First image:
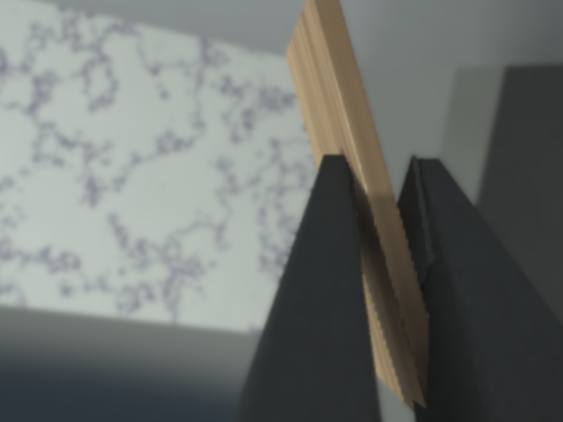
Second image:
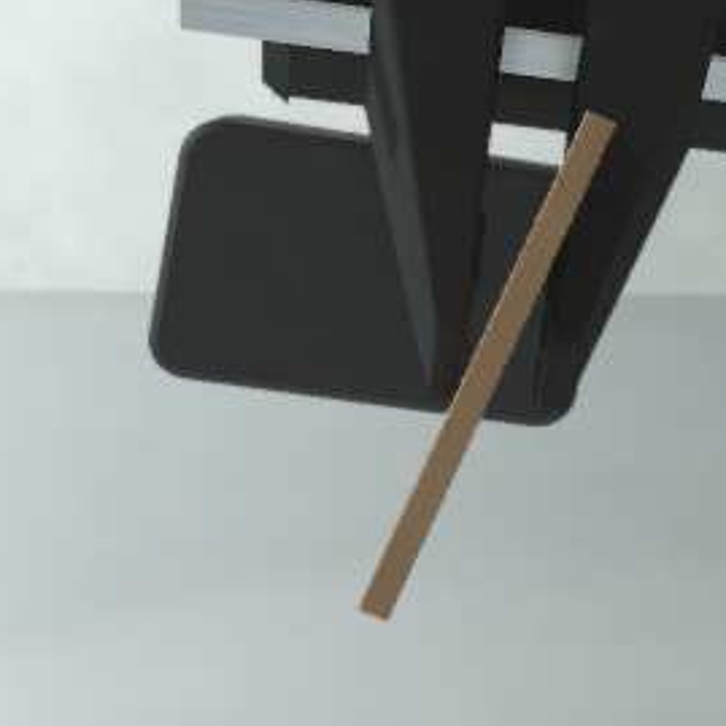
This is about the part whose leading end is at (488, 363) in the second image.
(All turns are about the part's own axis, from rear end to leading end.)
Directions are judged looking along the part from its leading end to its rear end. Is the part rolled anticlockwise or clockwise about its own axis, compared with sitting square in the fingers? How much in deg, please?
17° clockwise

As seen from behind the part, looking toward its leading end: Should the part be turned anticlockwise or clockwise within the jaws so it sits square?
Clockwise

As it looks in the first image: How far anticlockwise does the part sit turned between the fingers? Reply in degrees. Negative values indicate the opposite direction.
17

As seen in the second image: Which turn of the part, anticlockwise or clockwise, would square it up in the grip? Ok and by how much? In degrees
17° anticlockwise
